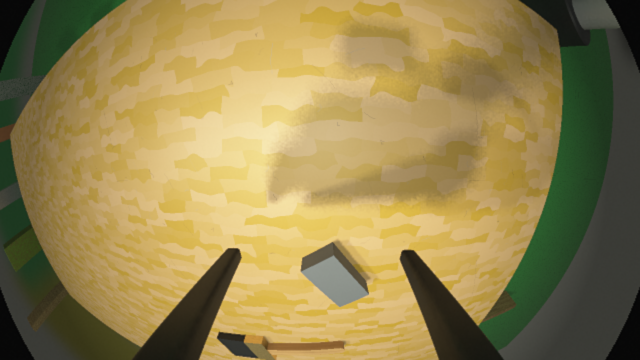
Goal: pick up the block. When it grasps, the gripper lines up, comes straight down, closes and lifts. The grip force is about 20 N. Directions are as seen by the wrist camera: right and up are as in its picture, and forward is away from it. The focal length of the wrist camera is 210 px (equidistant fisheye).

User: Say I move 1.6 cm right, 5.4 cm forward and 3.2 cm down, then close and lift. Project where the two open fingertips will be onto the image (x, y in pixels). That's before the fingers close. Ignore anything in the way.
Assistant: (286, 269) and (391, 267)

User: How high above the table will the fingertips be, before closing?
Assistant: 1.2 cm

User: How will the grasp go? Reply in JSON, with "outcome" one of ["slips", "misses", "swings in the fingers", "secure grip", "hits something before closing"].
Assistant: {"outcome": "secure grip"}
